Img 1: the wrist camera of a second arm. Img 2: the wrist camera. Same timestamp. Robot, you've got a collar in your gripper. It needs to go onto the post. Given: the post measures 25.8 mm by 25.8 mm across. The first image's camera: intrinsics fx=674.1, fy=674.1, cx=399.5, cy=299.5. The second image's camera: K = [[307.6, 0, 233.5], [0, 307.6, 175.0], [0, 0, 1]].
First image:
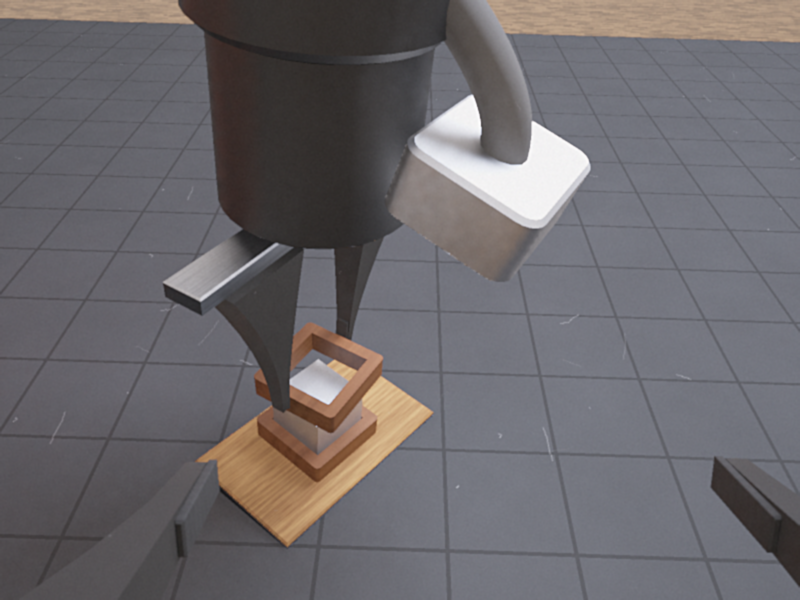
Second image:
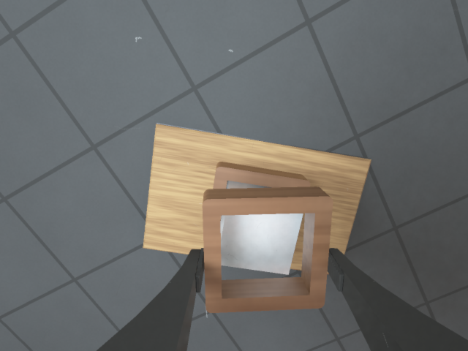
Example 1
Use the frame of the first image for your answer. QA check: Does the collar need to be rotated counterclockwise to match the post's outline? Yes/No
No

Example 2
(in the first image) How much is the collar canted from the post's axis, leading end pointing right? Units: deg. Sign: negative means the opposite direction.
1

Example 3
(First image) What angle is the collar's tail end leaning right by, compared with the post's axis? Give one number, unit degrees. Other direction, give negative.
-1
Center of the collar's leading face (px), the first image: [320, 383]
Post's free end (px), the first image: [318, 391]
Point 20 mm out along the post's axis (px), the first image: [318, 356]
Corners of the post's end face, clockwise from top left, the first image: [272, 392], [318, 359], [363, 391], [317, 427]
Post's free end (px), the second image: [259, 236]
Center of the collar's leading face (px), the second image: [262, 241]
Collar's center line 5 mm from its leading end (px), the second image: [264, 249]
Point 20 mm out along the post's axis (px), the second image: [267, 268]
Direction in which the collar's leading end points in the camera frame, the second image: [-0.06, -0.26, 0.96]
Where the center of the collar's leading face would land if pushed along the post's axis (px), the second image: [260, 233]
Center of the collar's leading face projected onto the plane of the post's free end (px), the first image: [320, 393]

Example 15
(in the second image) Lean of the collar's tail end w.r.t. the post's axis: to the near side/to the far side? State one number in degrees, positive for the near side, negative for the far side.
-1
